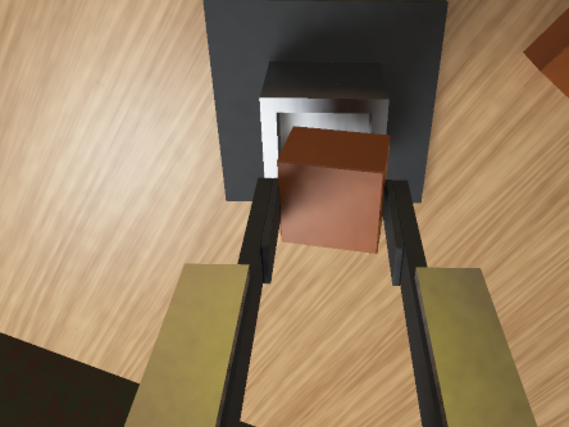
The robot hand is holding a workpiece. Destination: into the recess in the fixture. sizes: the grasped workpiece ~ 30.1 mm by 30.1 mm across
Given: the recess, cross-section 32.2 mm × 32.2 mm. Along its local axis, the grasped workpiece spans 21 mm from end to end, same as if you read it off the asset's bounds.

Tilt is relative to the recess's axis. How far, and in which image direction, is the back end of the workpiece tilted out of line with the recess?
10° to the left
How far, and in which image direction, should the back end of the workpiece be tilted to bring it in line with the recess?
10° to the right
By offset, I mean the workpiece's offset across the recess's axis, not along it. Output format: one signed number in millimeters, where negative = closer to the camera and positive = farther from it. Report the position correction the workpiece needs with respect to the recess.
3
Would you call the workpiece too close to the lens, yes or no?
Yes
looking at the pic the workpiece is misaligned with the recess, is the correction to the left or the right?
to the left
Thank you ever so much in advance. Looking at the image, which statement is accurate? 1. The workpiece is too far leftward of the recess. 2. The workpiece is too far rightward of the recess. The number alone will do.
2
